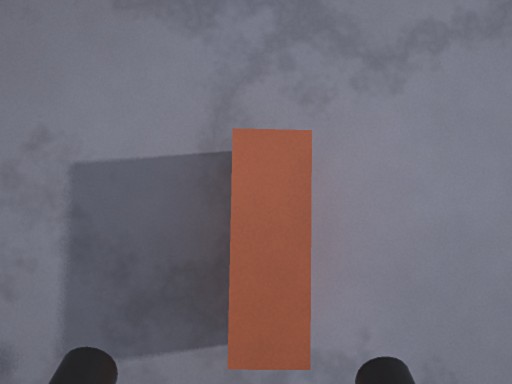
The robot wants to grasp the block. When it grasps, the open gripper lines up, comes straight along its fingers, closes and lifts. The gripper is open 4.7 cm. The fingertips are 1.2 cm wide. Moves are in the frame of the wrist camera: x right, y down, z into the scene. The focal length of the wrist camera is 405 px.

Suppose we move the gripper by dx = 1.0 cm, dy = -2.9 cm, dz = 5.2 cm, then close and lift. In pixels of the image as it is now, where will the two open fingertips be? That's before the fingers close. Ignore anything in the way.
(202, 208) and (345, 213)

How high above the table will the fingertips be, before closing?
1.7 cm

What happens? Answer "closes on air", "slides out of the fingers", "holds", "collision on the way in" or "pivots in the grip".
holds

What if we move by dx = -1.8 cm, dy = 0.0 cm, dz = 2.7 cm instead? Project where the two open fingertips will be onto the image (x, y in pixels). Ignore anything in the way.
(87, 321) and (263, 327)

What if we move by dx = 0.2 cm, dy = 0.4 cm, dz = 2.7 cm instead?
(160, 337) and (335, 343)

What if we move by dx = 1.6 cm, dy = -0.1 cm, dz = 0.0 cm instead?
(197, 360) and (429, 367)

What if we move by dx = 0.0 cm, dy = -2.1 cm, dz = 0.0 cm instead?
(120, 261) and (353, 270)
